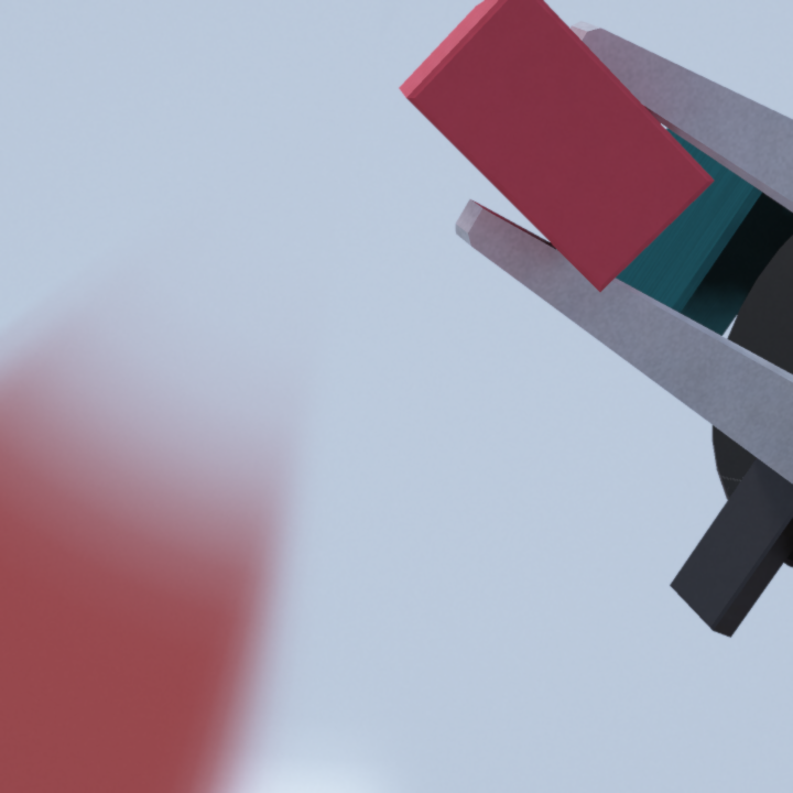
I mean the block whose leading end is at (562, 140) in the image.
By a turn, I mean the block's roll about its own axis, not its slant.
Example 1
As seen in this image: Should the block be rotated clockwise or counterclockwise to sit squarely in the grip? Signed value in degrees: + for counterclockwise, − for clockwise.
14

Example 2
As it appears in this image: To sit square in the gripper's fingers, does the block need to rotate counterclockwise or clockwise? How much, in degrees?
14° counterclockwise
